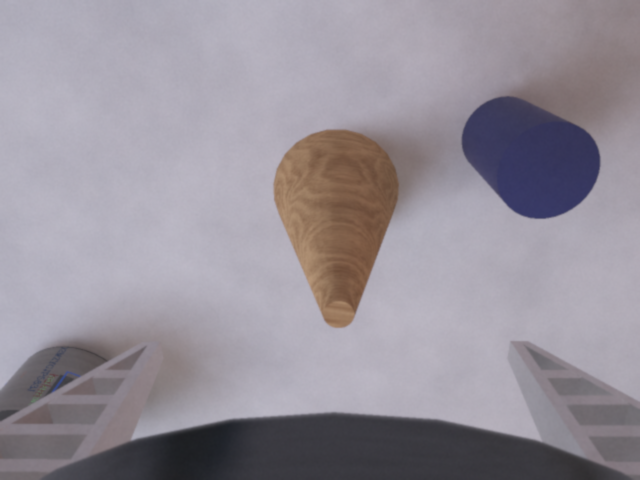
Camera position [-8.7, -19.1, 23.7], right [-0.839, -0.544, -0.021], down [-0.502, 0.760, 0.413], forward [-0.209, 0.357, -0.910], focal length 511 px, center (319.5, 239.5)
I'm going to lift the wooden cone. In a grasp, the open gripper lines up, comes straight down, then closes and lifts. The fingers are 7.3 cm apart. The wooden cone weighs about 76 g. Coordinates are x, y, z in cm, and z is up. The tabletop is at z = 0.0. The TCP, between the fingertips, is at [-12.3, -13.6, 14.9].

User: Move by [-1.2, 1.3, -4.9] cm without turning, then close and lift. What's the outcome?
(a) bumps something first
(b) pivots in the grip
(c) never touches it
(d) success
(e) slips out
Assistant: d
